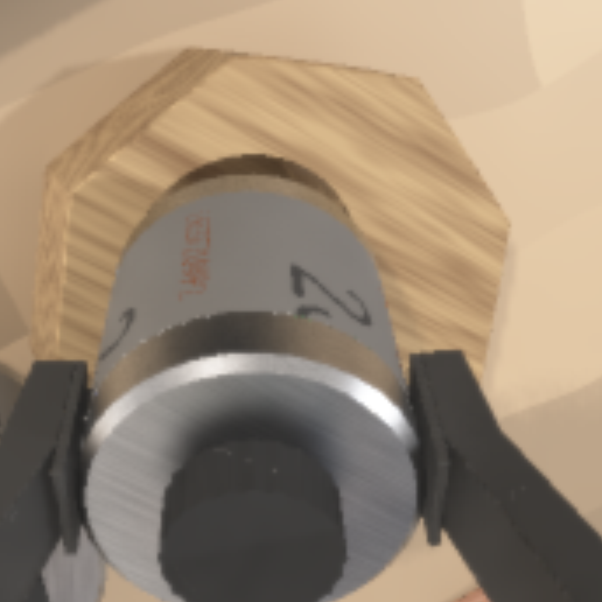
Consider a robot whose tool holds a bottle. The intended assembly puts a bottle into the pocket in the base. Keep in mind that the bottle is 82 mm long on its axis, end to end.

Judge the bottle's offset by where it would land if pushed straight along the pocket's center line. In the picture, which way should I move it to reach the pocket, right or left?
right
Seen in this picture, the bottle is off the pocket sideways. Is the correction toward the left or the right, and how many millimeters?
Toward the right, 6 mm
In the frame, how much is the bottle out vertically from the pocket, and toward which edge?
2 mm, toward the top edge
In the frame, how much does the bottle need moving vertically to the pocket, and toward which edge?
2 mm, toward the bottom edge
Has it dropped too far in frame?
No
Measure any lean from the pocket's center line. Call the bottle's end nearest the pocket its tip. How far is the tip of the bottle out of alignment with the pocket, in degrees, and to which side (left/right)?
18.1 degrees, right
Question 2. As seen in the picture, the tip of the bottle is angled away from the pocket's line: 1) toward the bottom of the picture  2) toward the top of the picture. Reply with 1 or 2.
2
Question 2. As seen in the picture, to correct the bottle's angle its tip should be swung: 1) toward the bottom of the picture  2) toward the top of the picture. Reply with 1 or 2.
1
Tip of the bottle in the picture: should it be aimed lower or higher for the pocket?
lower
